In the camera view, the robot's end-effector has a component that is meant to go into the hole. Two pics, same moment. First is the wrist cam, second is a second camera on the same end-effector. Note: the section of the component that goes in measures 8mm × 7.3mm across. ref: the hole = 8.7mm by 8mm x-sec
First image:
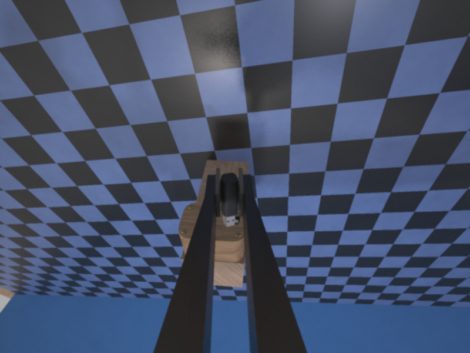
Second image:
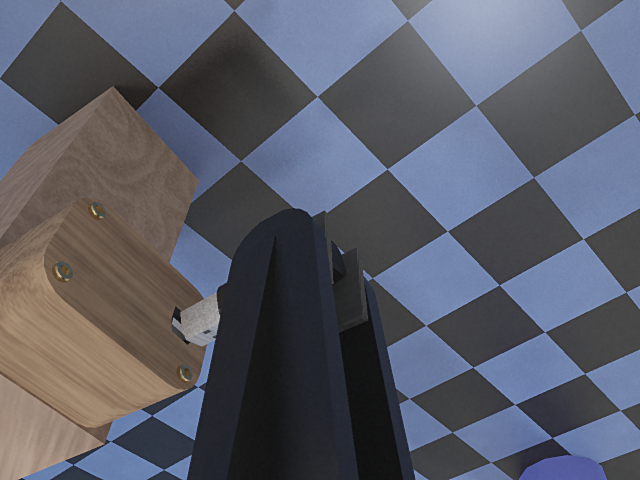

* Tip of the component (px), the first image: (229,222)
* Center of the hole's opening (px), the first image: (234,220)
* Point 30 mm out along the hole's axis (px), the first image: (234,193)
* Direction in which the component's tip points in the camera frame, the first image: [-0.02, 0.78, 0.63]
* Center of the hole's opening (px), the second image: (183,326)
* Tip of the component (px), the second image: (191,330)
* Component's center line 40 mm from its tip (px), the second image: (329,257)
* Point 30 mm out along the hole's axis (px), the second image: (275,282)
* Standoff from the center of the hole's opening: 8 mm
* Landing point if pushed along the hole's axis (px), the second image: (169,341)
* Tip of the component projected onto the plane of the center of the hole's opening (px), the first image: (229,228)
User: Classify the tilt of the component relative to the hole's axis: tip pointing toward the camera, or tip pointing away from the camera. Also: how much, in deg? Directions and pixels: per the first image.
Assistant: Toward, 4.1°
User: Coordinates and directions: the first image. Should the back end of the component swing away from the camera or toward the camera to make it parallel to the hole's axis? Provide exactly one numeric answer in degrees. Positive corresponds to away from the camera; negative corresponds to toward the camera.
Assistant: -4.1
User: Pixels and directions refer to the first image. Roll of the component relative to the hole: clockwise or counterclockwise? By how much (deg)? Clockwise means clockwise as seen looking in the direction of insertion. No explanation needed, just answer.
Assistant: Counterclockwise, 20.3°
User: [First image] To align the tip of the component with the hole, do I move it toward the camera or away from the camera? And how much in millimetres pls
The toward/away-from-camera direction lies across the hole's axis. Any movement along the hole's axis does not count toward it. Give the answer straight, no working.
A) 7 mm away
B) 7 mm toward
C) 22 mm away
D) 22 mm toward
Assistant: A
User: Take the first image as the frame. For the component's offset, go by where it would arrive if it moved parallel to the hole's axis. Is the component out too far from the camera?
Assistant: No
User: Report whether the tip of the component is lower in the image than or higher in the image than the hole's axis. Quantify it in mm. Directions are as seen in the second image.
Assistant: Lower, 2 mm
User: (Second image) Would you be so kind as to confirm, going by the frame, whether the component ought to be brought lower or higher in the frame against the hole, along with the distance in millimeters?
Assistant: Higher, 2 mm
